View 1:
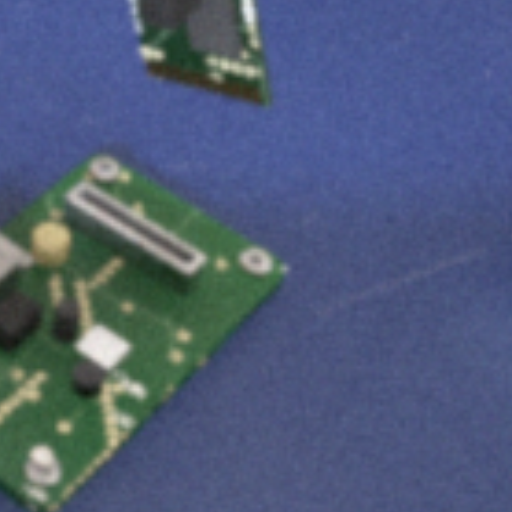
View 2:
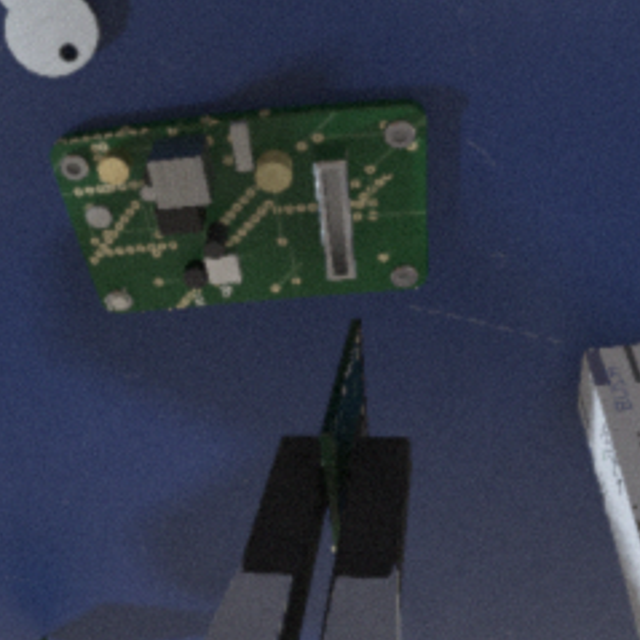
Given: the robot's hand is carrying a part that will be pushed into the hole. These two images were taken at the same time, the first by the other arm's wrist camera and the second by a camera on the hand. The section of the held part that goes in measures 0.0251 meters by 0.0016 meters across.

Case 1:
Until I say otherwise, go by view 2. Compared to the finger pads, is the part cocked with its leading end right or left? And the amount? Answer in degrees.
0°
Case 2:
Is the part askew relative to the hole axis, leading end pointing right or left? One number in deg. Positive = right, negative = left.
8
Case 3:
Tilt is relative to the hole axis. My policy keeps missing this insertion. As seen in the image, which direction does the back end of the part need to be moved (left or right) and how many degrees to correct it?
Right, 8 degrees
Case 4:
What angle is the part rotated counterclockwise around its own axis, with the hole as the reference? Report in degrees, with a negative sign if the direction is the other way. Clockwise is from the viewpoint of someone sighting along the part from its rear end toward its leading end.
0
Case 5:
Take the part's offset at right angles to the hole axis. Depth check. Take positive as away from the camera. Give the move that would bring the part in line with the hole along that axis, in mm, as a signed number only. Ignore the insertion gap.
-7
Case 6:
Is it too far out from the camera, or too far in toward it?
Too far out from the camera, 7 mm.
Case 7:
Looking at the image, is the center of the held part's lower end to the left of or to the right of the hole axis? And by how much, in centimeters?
Right, 0.4 cm
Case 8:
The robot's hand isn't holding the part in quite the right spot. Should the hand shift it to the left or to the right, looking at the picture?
It should shift it to the left.
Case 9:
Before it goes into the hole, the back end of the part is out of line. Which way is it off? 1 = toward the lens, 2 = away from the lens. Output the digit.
1
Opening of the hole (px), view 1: (135, 225)
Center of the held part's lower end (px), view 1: (208, 90)
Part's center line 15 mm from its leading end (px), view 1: (194, 18)
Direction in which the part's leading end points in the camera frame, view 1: [0.25, 0.77, 0.58]
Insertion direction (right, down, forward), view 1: [-0.06, 0.73, 0.68]
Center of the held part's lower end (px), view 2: (360, 383)
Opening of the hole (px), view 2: (335, 225)
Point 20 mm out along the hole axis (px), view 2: (336, 291)
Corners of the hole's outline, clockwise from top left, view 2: (321, 169), (338, 168), (348, 274), (333, 276)
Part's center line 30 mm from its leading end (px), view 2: (337, 494)
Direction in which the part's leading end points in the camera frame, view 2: [0.01, -0.51, 0.86]
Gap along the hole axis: 3.6 cm
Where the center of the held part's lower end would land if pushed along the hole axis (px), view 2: (355, 251)
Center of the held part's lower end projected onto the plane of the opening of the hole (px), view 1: (176, 234)
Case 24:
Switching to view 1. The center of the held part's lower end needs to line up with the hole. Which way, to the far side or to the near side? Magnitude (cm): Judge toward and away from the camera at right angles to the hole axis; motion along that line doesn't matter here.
0.0 cm
